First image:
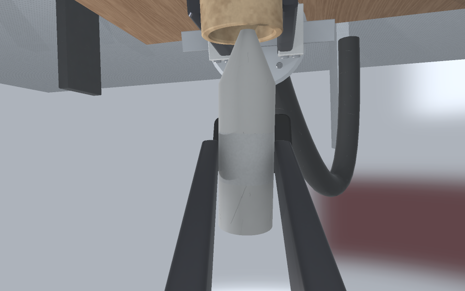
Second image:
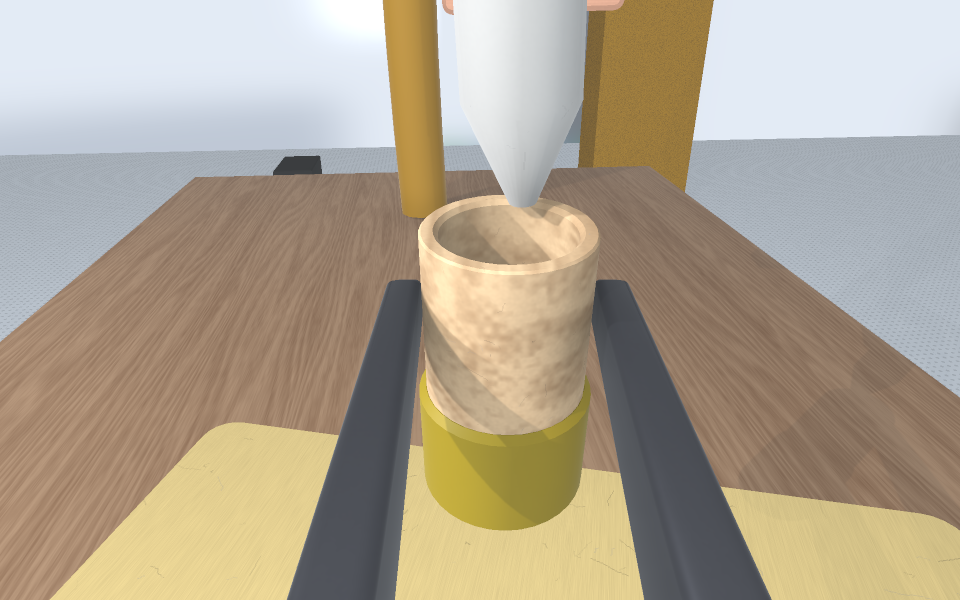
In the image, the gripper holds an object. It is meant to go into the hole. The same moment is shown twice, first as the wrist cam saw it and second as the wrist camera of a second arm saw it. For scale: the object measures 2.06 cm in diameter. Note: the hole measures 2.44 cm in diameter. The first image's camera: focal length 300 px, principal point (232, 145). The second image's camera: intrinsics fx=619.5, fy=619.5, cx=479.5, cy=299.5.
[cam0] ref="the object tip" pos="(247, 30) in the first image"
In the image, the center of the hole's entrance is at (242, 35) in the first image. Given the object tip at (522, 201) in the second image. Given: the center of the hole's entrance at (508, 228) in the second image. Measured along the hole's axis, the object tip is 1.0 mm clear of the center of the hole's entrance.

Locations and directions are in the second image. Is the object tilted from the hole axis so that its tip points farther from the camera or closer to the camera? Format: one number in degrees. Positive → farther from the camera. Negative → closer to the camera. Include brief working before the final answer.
If it were straight, the object would be seen about 67° from end-on
It's seen about 66° from end-on
Its rear end leans 67 - 66 = 1° closer to the camera, so its tip points farther from the camera
Answer: 1
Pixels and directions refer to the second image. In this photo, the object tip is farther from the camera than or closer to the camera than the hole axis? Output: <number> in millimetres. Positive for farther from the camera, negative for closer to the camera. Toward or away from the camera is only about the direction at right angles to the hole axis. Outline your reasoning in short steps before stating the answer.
The second image: tip at (522, 201), hole at (508, 228)
The first image: tip at (247, 30), hole at (242, 35)
Let g be the gap along the axis, d the offset away from the second image's camera, and s the offset to the right in the second image
s ≈ 2.3 mm
In the second image it looks 4.9 mm out along the axis: 0.91 g + 0.42 d = 4.9
In the first image it looks -1.4 mm out along the axis: 0.97 g - 0.25 d - 0.01 s = -1.4
Solving: g = 1.0 mm, d = 9.5 mm
Answer: 9.5
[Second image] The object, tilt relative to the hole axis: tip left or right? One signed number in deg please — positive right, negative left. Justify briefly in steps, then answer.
Tip at (522, 201)
30 mm back along its center line: (520, 24)
If it were straight, that would be at (529, 23)
The difference has a component of 9.5 px left
At about 6.37 px/mm, that's 9.5 / 6.37 = 1.5 mm
Its rear end leans asin(1.5 / 30) = 3° that way, so its tip points right
Answer: 3
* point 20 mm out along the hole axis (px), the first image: (244, 88)
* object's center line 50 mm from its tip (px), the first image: (246, 170)
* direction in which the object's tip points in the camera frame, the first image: [0.01, -0.99, -0.12]
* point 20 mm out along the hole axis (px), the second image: (512, 110)
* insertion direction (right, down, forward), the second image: [0.00, 0.85, 0.53]
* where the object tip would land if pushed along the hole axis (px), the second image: (522, 206)
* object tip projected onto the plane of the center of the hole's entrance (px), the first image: (247, 27)
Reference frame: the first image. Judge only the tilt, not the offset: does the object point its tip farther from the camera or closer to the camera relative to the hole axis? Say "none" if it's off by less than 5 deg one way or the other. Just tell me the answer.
none
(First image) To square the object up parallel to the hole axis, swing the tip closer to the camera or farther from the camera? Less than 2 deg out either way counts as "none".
none
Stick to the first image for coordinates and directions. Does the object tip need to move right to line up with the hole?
no
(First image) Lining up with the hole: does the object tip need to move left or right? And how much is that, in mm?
left, 2.1 mm
